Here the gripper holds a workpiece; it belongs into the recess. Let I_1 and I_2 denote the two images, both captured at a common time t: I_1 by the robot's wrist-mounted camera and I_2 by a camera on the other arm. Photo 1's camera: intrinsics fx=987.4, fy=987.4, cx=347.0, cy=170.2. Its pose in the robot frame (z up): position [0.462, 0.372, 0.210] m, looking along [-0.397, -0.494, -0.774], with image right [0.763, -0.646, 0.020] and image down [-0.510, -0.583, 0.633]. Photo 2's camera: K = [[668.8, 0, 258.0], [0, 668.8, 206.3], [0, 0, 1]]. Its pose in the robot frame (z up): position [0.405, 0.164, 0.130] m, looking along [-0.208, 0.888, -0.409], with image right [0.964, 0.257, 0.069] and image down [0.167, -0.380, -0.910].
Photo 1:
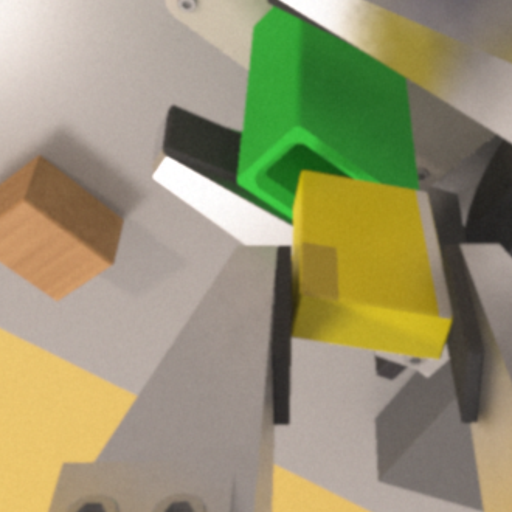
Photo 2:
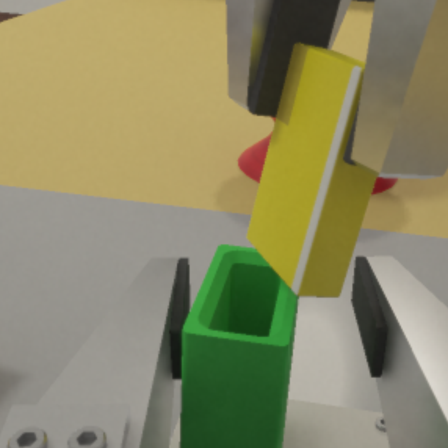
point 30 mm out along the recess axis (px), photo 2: (260, 143)
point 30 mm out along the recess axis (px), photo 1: (332, 310)
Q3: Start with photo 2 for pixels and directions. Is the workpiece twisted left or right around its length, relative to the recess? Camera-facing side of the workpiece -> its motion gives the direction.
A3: right
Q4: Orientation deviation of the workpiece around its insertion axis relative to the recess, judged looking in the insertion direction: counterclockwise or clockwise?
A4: counterclockwise
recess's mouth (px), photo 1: (331, 198)
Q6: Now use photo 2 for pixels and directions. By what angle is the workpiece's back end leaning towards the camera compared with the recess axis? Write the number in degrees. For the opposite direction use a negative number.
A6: -6
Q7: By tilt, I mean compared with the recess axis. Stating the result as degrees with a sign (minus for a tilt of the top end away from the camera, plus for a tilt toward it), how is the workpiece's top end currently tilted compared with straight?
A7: -6°
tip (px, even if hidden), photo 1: (360, 200)
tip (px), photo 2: (289, 266)
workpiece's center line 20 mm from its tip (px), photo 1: (365, 258)
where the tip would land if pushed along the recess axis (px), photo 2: (286, 295)
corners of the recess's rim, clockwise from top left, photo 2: (233, 253), (284, 260), (268, 331), (207, 322)
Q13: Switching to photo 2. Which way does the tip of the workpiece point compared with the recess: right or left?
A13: Left
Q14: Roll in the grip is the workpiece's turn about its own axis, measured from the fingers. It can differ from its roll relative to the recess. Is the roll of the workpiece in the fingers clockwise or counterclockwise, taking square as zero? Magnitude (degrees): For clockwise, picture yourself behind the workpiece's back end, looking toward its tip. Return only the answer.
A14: clockwise, 12°
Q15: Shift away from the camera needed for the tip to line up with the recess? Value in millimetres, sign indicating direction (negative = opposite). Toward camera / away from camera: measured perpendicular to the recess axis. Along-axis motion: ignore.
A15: 1.3
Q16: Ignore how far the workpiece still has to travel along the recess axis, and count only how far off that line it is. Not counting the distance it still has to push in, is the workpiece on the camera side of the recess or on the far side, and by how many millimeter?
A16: On the camera side, 1.3 mm.
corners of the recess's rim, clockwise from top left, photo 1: (261, 180), (299, 146), (398, 216), (361, 245)
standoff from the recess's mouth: 6.4 mm
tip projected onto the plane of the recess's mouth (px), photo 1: (359, 178)
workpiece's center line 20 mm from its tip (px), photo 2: (316, 167)
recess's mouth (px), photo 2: (249, 288)
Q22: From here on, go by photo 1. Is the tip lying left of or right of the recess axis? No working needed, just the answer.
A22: right
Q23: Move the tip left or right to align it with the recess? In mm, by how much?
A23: left, 5.6 mm
